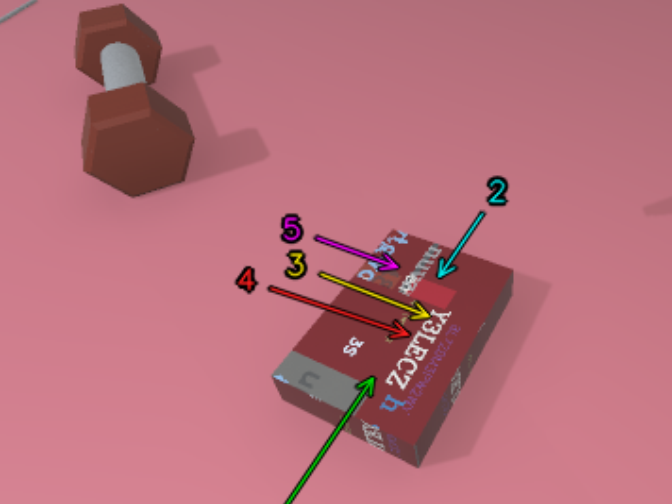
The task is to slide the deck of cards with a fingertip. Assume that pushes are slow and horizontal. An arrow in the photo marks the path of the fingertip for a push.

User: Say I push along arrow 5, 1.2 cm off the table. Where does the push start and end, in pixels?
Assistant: From [316, 238] to [396, 267]

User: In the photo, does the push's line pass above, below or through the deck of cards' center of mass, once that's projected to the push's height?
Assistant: Above it

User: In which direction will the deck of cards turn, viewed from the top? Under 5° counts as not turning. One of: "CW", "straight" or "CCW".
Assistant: CW
